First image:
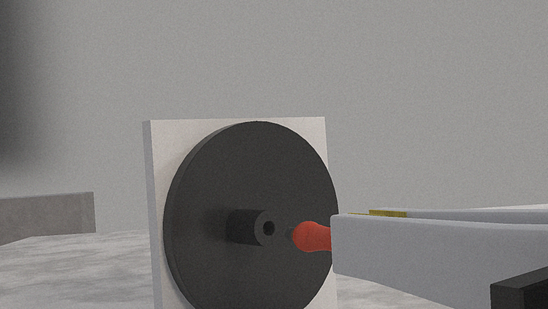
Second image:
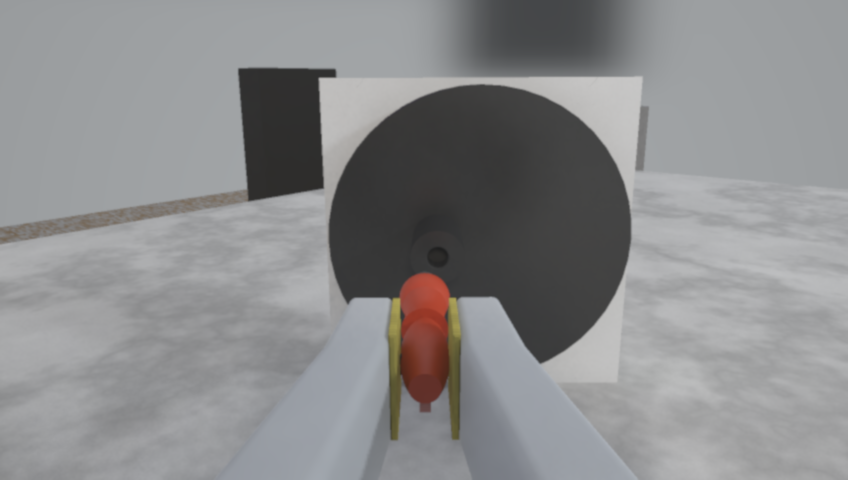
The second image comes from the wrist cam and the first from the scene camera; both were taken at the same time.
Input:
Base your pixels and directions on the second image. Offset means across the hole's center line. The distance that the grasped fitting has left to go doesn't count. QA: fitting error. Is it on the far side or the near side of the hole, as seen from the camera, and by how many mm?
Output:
Far side, 1.0 mm
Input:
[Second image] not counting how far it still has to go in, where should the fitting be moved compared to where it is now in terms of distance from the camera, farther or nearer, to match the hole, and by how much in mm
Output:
nearer, 1.0 mm
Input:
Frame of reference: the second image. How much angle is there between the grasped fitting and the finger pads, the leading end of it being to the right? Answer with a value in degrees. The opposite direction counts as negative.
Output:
0.0
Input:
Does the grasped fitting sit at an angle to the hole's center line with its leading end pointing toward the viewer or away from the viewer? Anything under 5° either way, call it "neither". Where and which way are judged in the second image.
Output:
neither
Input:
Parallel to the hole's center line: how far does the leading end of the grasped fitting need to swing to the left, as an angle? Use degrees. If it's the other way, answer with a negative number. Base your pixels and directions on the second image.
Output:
-0.8
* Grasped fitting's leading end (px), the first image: [289, 234]
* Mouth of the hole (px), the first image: [269, 228]
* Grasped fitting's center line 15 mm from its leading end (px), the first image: [315, 237]
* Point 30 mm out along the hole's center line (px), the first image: [316, 232]
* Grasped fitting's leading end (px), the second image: [424, 281]
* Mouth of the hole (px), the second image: [437, 257]
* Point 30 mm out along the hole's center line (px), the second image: [439, 294]
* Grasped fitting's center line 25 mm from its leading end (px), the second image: [424, 322]
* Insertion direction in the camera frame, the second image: [0.01, -0.25, 0.97]
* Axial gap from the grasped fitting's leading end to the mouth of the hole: 18.2 mm
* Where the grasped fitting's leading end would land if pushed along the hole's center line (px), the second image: [425, 261]
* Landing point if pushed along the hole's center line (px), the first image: [262, 231]
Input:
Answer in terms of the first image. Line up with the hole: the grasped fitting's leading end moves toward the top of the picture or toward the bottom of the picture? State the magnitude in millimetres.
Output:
1.6 mm up
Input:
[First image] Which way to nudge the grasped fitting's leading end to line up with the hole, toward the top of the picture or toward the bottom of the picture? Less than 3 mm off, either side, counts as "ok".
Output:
ok
